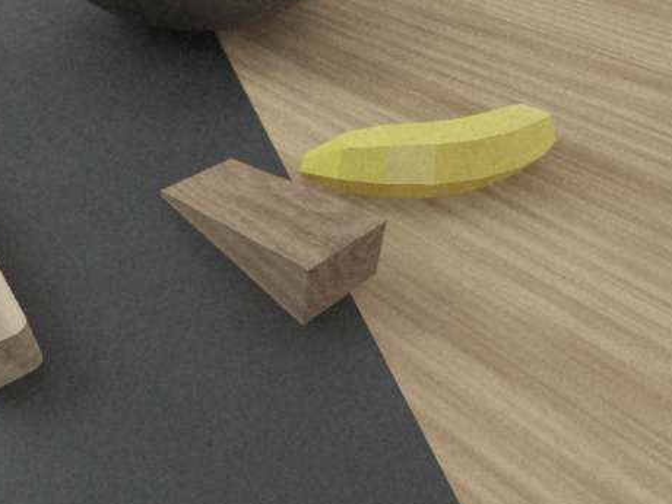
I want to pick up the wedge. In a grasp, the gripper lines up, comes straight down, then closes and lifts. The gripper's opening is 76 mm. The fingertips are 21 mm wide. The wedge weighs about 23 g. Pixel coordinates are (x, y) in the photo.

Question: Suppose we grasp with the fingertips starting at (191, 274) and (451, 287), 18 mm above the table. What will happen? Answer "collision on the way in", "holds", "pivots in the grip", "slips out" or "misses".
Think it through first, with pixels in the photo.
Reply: Way in: clear.
The fingers overlap it by 7 mm from their tips.
They meet a corner or a slope.
That's too steep for friction to hold.
Answer: slips out
